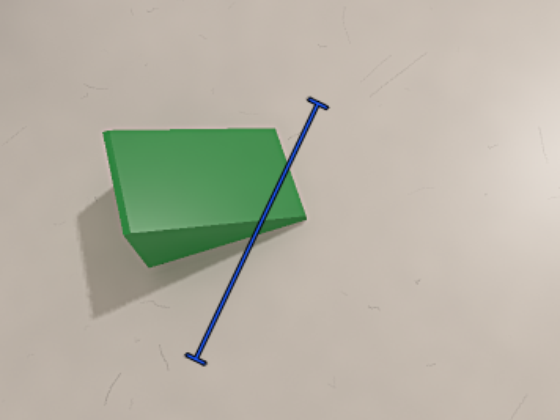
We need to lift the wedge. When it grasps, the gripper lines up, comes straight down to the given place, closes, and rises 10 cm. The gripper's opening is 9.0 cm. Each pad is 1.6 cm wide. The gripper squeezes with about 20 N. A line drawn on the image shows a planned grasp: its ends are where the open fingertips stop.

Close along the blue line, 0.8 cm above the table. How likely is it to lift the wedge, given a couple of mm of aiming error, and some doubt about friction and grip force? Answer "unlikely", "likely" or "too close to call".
unlikely
